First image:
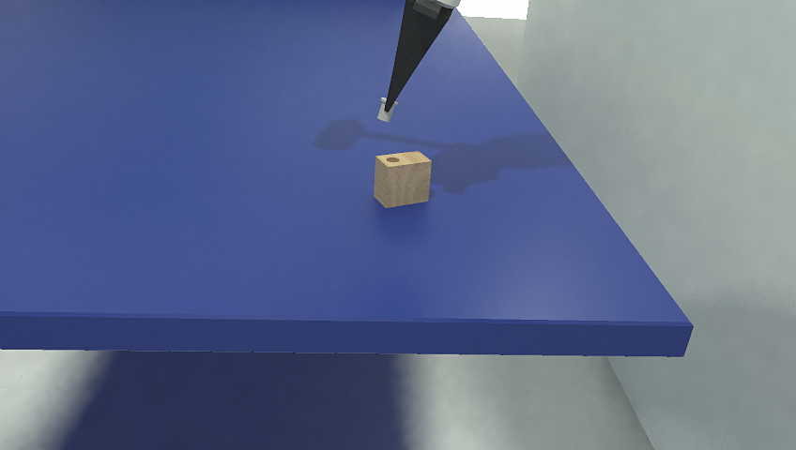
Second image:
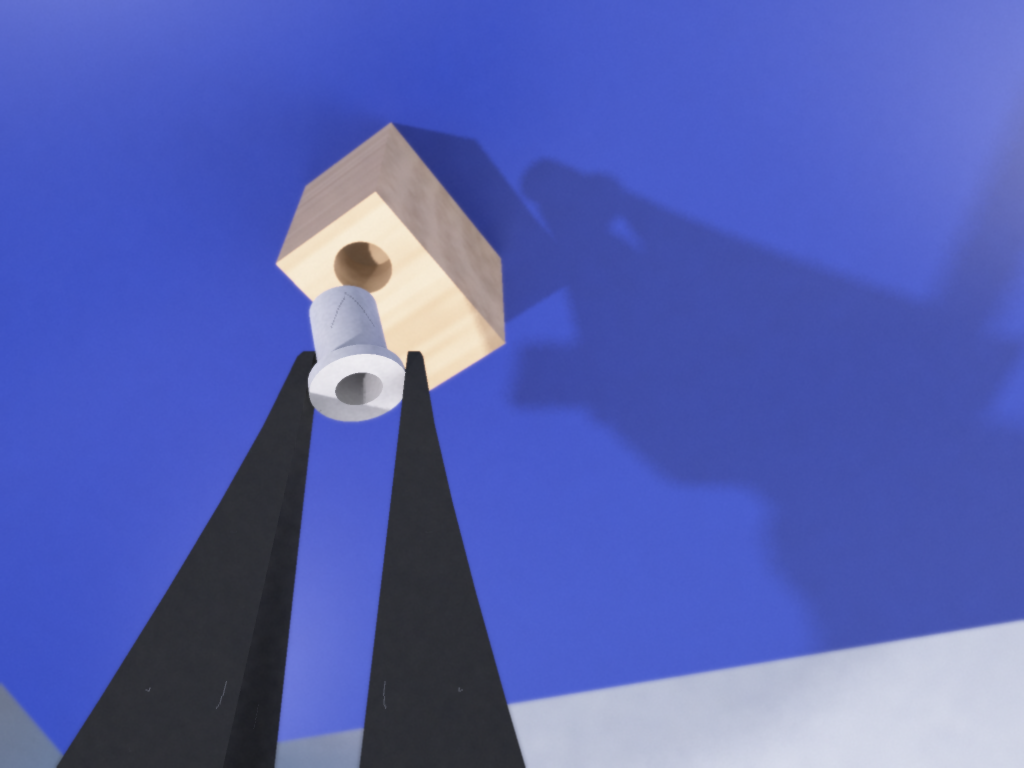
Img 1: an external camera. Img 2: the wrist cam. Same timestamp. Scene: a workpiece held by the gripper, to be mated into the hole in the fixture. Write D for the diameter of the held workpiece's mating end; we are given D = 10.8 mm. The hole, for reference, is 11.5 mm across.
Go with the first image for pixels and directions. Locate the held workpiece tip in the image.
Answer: (383, 119)

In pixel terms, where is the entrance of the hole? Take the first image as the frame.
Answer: (392, 159)

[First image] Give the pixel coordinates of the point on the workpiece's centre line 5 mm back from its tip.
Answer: (385, 114)

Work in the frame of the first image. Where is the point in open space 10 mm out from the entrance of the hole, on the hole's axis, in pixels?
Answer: (393, 149)

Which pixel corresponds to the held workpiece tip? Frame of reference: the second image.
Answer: (343, 311)

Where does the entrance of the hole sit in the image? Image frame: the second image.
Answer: (363, 268)

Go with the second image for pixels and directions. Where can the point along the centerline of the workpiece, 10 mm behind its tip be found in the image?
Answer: (352, 355)

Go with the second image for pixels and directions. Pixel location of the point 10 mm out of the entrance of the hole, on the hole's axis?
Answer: (357, 292)

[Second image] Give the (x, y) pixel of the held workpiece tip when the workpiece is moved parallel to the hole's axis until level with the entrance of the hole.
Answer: (364, 220)

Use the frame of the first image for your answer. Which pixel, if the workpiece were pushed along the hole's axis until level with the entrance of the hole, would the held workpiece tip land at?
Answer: (381, 157)

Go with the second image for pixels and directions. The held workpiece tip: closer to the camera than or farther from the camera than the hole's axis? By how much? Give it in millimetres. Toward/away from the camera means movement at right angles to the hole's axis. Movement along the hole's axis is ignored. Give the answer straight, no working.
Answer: 10.2 mm closer

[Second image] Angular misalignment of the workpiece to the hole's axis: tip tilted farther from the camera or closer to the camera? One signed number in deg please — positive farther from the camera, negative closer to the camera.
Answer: -9

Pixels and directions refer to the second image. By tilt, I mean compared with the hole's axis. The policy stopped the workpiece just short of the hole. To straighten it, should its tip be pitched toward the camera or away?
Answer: Its tip should be pitched away from the camera.

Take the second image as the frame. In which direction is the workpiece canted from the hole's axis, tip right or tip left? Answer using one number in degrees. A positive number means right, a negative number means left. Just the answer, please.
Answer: -16

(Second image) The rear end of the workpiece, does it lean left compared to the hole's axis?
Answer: No

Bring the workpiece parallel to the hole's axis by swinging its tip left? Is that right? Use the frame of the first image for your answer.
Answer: No

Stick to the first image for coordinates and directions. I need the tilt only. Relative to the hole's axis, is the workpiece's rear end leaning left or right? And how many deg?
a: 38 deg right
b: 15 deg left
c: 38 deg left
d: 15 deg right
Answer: d
